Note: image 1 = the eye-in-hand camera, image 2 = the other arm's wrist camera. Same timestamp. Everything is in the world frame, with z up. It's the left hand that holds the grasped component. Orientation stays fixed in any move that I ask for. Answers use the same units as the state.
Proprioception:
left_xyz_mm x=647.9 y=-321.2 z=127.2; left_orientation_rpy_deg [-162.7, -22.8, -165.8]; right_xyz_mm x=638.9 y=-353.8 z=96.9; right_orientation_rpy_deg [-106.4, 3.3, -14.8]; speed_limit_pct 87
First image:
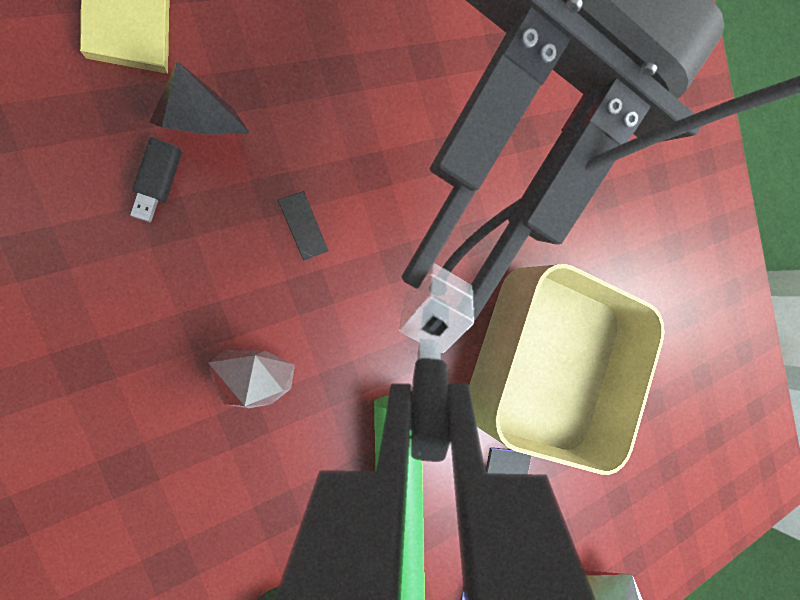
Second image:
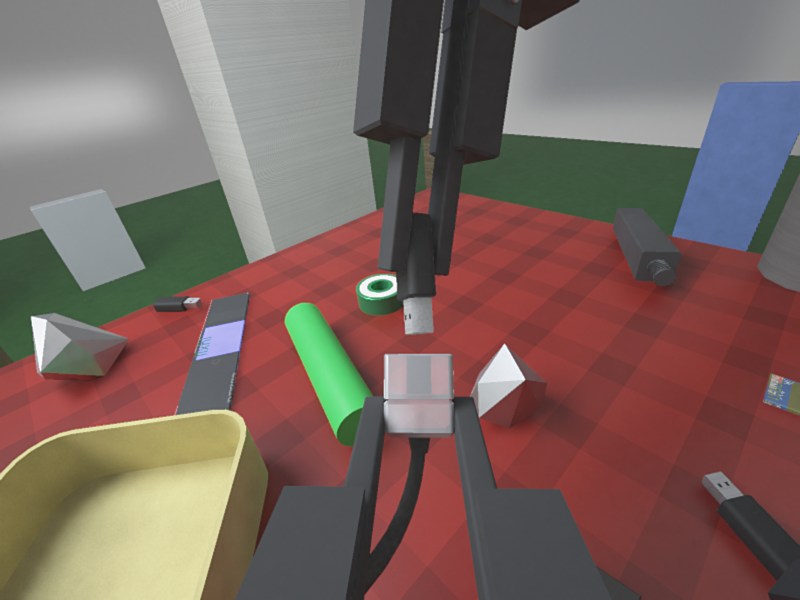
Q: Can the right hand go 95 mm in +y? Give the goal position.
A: x=638.9 y=-258.8 z=96.9
